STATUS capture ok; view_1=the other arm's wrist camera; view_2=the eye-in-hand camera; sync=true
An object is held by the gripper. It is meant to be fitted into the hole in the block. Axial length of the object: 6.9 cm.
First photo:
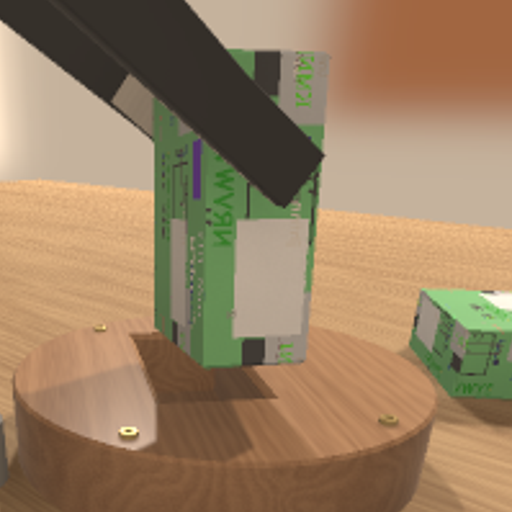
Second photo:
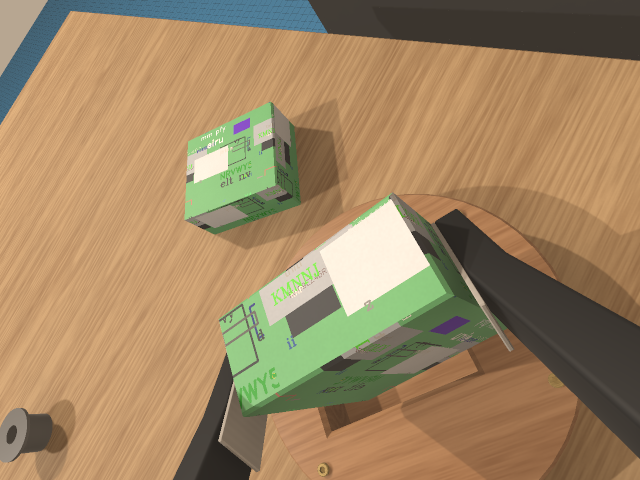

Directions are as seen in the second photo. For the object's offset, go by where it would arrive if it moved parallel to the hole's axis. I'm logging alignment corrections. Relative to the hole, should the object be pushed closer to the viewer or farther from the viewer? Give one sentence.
It should be pushed farther from the viewer.

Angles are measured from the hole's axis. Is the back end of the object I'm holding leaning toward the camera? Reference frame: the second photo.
No.

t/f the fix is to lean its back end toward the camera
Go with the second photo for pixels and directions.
true

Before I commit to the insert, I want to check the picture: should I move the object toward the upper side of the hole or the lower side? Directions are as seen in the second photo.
Move it toward the lower side in the picture.

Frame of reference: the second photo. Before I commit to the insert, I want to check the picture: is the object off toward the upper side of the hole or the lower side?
It's off toward the upper side in the picture.

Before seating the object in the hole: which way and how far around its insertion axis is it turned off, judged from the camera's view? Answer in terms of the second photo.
counterclockwise 3°

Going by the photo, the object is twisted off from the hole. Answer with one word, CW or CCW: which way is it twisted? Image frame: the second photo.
CCW

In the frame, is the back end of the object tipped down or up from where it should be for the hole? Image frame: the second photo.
down

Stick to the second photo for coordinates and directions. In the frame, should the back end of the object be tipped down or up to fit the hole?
up
